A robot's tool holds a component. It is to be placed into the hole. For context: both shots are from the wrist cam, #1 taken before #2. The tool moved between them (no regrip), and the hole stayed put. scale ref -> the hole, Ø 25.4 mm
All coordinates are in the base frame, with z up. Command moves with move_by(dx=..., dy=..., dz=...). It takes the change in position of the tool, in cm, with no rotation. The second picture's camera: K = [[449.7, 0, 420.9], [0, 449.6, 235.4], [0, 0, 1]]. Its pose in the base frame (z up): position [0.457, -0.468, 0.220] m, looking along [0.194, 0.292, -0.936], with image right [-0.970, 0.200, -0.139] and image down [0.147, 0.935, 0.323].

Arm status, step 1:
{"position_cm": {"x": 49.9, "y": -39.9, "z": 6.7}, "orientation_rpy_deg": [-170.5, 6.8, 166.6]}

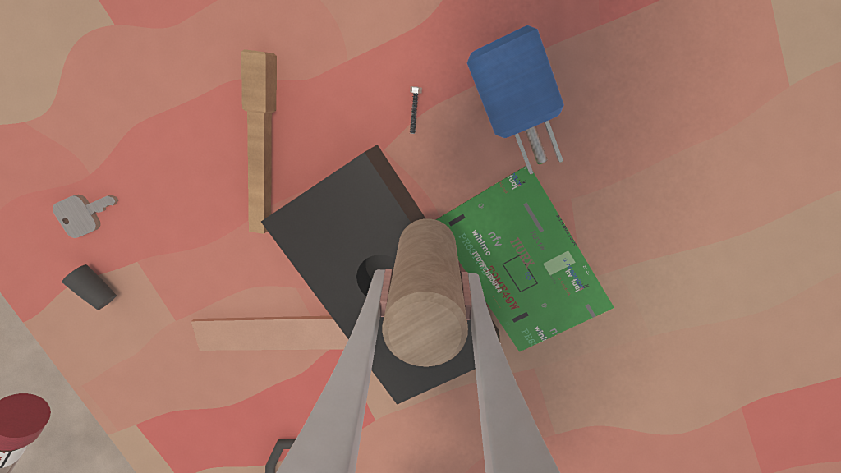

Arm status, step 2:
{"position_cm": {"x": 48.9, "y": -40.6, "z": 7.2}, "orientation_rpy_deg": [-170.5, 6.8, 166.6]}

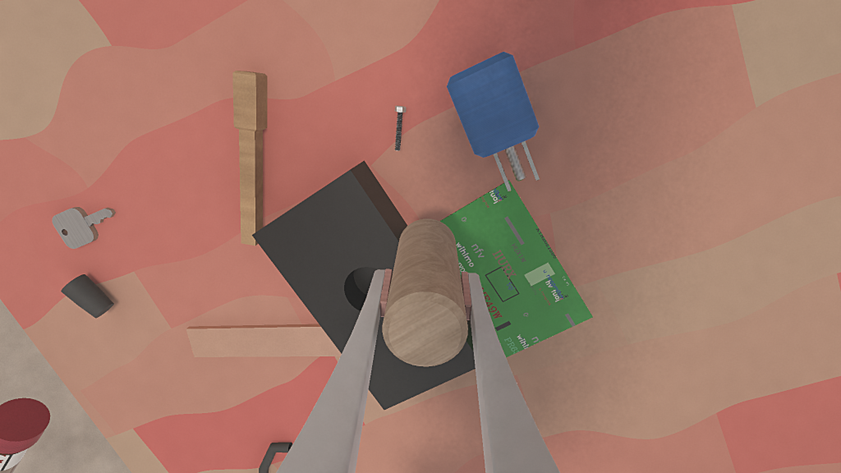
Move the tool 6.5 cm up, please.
move_by(dx=0.0, dy=0.0, dz=6.5)
